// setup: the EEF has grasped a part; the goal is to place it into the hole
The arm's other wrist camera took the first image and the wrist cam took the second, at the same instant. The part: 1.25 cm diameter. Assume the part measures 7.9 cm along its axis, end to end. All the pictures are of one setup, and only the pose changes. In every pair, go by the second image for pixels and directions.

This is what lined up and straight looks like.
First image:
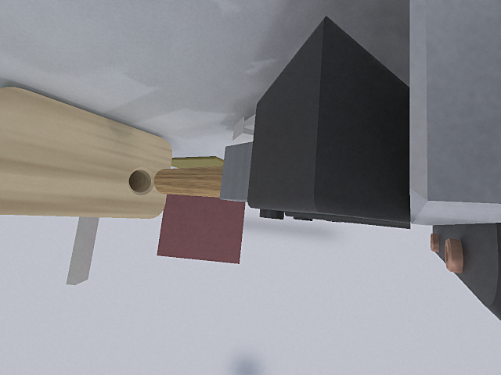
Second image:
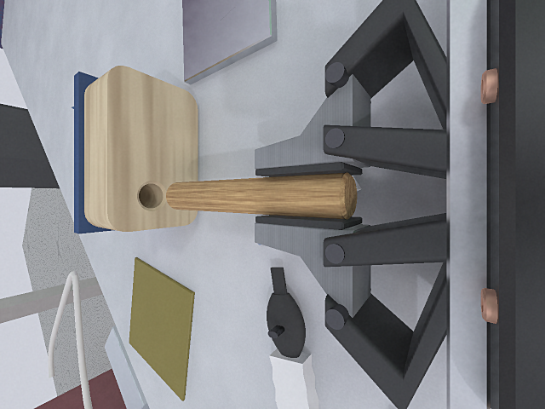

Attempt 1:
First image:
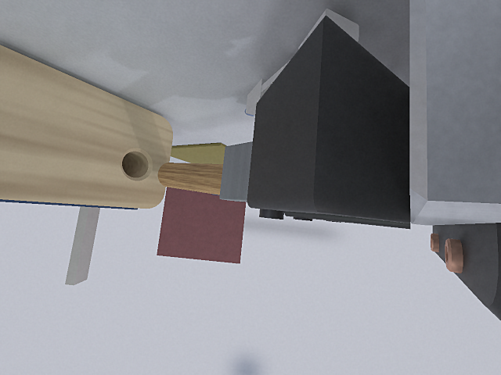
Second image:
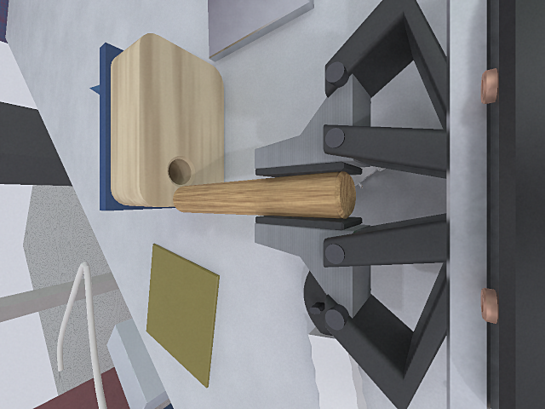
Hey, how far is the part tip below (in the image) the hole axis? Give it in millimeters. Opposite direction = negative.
13.2
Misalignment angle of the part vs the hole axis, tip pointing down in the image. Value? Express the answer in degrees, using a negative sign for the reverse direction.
2
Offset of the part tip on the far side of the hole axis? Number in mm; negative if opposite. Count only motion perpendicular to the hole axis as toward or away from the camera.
-3.6
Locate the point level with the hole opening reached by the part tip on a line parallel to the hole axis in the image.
[177, 199]
